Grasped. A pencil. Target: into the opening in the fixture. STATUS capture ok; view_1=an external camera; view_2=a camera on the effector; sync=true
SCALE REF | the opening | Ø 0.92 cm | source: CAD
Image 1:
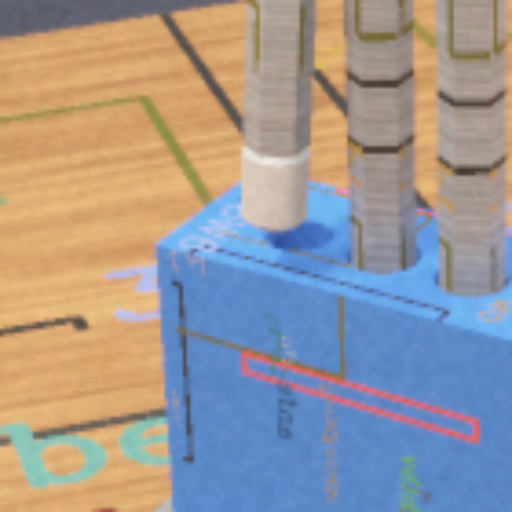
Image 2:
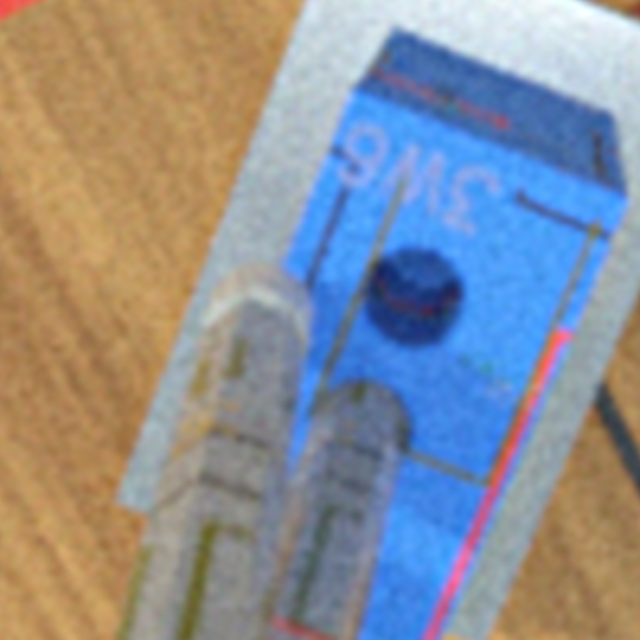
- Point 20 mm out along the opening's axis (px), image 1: (293, 99)
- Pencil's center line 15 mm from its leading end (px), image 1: (277, 113)
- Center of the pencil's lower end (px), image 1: (273, 221)
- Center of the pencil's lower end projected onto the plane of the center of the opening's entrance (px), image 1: (275, 277)
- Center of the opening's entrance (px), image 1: (298, 233)
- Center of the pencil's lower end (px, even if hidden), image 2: (262, 308)
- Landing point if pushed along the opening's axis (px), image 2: (274, 287)
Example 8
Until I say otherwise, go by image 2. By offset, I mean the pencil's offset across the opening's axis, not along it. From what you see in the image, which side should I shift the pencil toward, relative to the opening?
The right
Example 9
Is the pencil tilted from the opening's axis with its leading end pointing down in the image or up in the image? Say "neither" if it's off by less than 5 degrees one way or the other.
neither
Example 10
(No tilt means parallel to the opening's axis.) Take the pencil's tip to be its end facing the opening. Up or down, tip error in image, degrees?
Up 4°
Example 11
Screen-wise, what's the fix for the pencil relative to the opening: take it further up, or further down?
Take it further down on the screen.
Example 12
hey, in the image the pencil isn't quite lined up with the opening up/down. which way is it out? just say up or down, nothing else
up
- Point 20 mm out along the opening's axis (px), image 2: (397, 355)
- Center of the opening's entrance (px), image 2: (413, 298)
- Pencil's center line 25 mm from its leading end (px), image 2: (241, 405)
